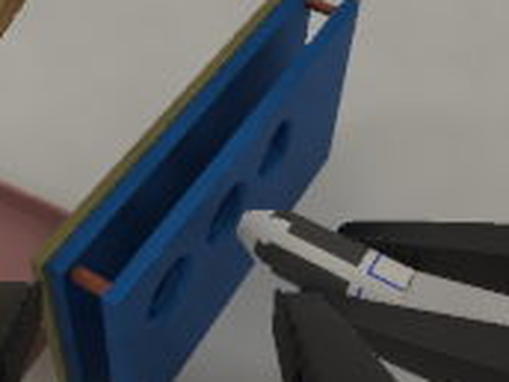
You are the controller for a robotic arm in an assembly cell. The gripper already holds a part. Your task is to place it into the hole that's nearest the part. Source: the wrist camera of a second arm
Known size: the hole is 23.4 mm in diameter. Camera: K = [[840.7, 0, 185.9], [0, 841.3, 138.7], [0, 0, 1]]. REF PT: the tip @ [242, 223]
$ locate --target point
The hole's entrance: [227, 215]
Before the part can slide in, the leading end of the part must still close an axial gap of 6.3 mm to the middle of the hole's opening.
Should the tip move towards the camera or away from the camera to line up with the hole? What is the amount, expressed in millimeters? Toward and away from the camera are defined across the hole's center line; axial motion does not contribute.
Can't tell exactly from this view: probably between 12.0 mm towards and 3.0 mm away. A closer look or another angle would help.
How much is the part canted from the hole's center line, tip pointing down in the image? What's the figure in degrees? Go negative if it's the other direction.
0
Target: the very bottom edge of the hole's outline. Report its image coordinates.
[212, 245]
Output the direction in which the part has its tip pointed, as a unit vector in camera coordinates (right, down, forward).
[-0.84, -0.40, 0.36]
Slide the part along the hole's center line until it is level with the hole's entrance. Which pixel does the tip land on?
[227, 215]
